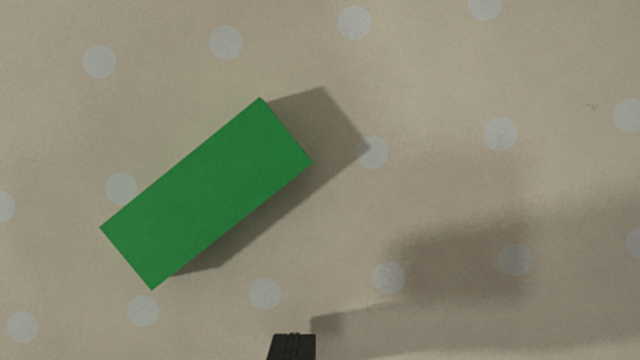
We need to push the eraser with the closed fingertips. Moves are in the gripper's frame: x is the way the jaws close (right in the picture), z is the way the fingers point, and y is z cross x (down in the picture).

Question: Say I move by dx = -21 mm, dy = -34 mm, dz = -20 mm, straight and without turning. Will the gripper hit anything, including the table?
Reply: No
